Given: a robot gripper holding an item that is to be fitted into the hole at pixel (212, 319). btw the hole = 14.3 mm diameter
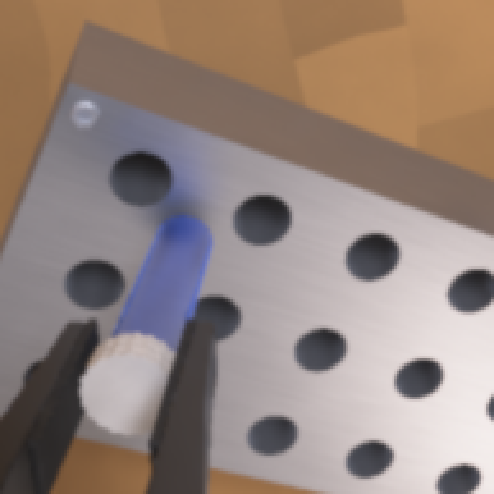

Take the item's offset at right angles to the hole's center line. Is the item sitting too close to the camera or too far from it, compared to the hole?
Too close
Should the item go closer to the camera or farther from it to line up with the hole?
Farther
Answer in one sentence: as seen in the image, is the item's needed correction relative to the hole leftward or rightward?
Its needed correction is rightward.
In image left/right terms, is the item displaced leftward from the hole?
Yes
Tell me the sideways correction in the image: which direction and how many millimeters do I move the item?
Right, 5.5 mm
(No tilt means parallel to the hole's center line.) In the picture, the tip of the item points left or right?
right
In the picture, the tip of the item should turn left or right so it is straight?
left
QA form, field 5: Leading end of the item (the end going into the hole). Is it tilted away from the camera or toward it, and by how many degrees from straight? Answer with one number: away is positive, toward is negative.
5°
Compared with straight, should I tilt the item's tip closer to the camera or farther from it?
Closer to the camera.
